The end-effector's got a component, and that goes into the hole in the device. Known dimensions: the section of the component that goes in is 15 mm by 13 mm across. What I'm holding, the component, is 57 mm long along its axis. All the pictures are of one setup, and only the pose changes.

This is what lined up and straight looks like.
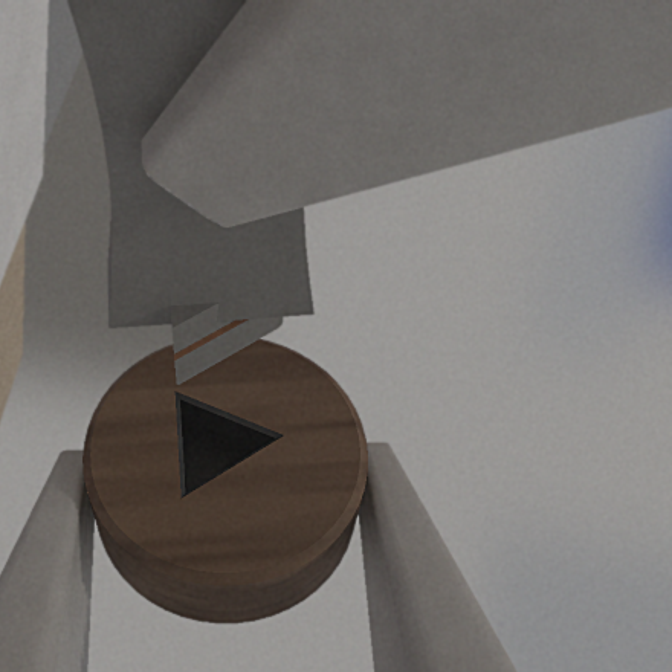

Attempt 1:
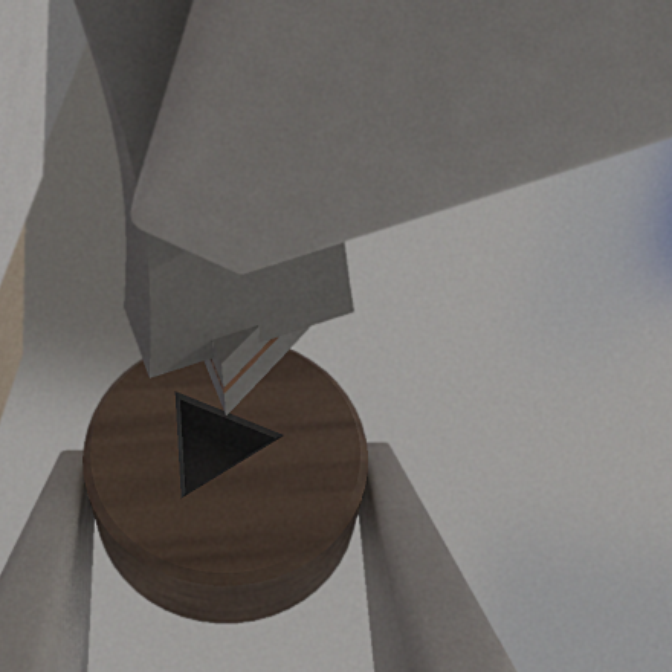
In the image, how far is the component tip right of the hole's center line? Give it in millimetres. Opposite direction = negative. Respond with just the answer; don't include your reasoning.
3.5

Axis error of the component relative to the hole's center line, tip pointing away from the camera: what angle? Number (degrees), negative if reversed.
3

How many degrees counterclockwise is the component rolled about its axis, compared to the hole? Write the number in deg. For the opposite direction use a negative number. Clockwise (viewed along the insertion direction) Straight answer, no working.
15

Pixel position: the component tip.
x=240, y=351

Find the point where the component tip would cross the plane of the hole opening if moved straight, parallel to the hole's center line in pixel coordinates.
x=238, y=472

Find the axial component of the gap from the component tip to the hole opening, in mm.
28.8 mm

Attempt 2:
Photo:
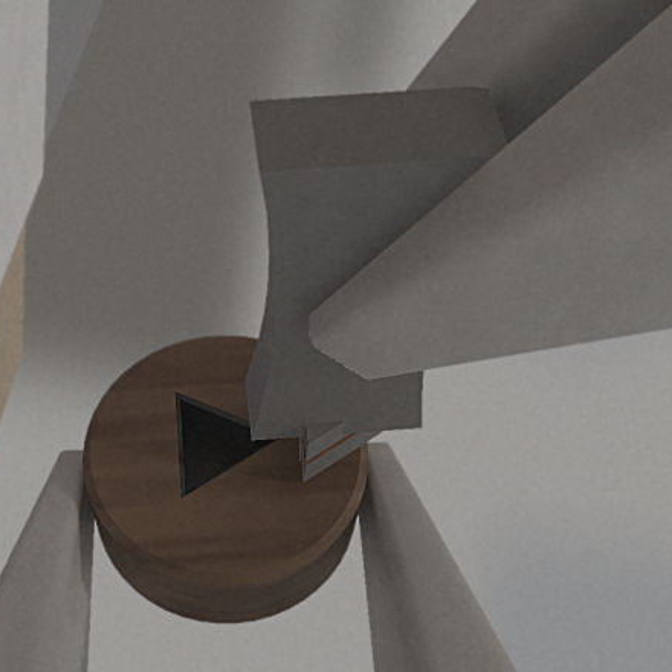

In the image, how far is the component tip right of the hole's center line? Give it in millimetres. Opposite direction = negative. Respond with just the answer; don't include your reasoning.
15.9

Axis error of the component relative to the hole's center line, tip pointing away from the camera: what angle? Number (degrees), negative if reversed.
1

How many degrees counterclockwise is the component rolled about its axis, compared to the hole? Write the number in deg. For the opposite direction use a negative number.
0

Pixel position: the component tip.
x=326, y=434

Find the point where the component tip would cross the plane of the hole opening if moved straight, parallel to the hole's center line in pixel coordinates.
x=326, y=435

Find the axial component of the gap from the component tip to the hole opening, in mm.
0.2 mm
